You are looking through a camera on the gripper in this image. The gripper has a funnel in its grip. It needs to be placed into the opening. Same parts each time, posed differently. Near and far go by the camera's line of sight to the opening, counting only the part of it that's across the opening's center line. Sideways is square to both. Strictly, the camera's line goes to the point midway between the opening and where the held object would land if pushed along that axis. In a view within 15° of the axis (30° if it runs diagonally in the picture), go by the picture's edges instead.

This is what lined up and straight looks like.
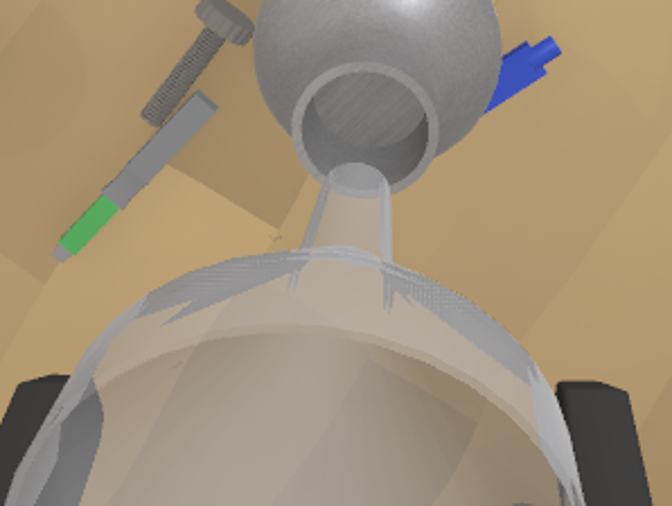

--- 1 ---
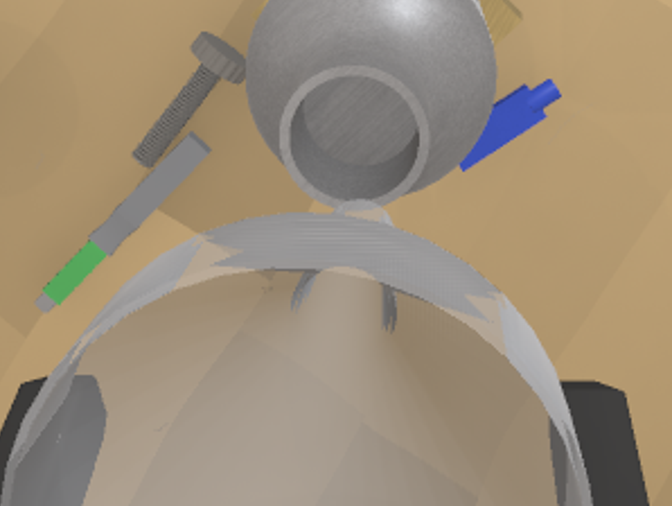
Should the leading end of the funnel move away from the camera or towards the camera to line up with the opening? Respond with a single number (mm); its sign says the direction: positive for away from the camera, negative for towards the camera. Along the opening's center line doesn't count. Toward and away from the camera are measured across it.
-8.1
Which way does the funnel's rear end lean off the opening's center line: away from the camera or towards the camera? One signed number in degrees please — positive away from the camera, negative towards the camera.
-2
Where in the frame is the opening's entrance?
(354, 139)

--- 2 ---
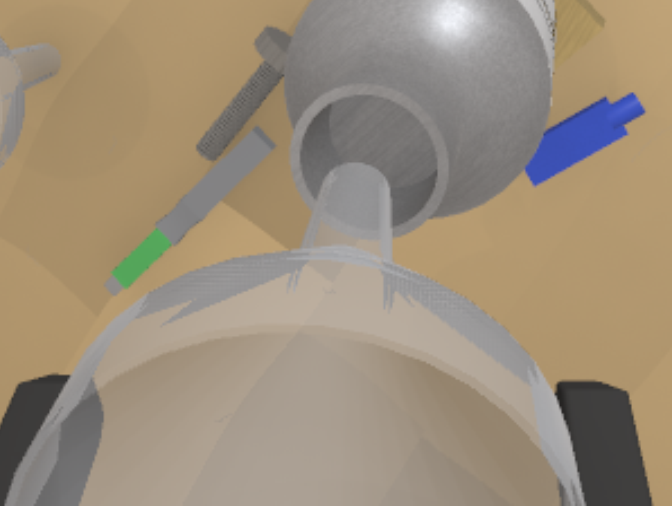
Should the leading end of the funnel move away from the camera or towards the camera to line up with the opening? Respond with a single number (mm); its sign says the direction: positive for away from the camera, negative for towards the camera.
-1.8
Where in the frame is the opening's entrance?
(367, 163)

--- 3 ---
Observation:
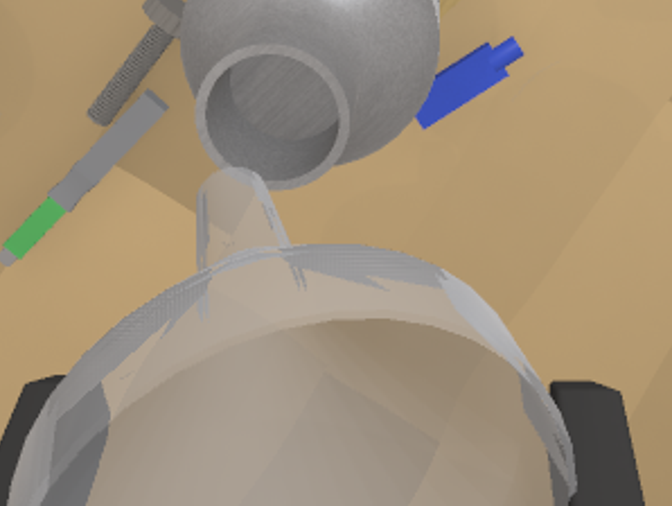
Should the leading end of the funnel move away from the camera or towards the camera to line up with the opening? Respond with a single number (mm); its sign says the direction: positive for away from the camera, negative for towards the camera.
-6.9
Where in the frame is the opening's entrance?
(272, 118)

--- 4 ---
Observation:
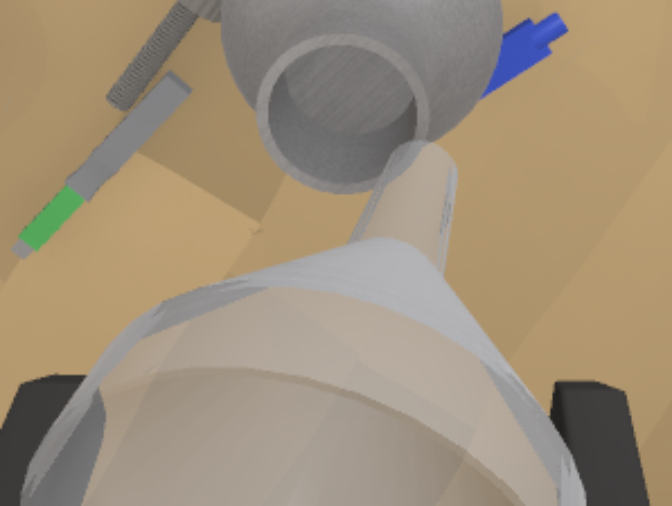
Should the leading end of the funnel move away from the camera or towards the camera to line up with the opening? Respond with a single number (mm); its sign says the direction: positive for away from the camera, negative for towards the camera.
-6.6
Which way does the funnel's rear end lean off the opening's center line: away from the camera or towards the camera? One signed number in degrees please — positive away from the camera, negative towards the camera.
6
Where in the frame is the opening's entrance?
(342, 115)

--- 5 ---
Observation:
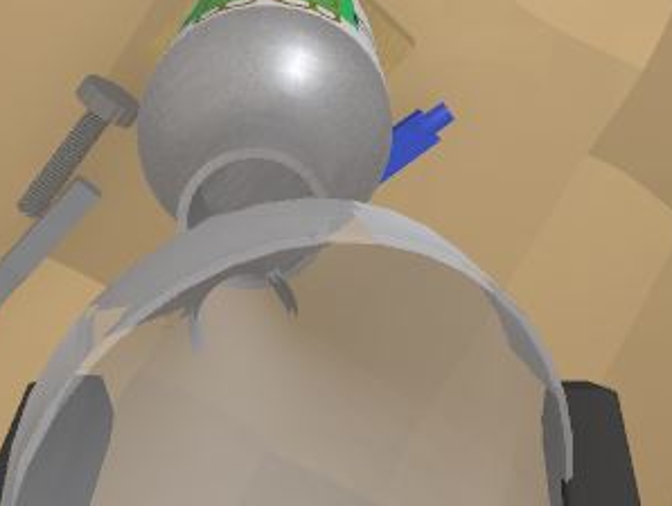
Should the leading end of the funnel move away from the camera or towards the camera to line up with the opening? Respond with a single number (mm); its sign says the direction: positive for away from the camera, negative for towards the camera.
4.0
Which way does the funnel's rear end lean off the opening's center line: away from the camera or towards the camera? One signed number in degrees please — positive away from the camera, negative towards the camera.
-10
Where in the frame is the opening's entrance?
(253, 219)

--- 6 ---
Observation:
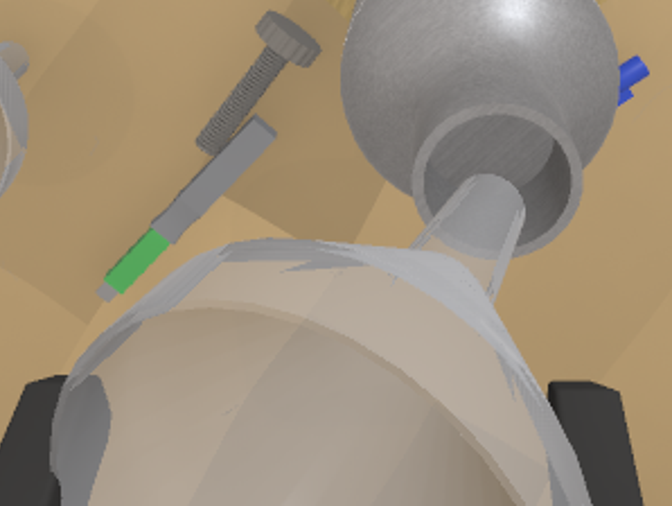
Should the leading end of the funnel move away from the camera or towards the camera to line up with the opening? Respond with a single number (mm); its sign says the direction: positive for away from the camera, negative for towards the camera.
-1.4
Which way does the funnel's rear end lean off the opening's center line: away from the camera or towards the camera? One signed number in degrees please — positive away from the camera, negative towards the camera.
-4
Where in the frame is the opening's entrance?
(497, 183)

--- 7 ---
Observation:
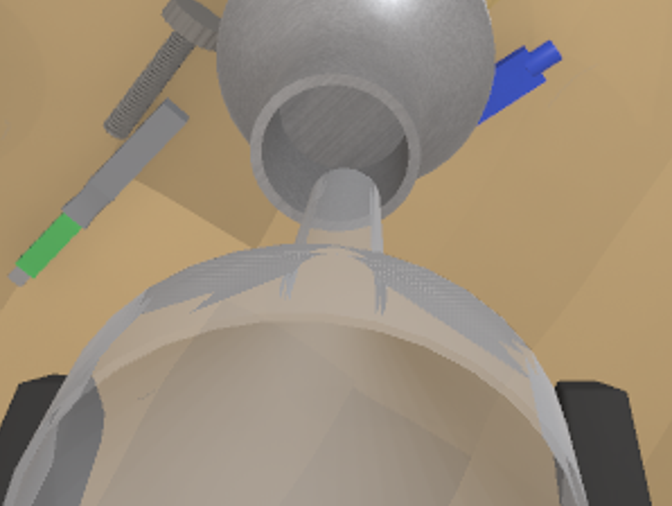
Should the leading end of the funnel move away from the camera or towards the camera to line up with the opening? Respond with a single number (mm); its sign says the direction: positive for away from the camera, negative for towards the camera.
-6.3
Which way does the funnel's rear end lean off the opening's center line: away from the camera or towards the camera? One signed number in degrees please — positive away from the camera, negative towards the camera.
-2
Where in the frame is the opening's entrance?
(335, 154)
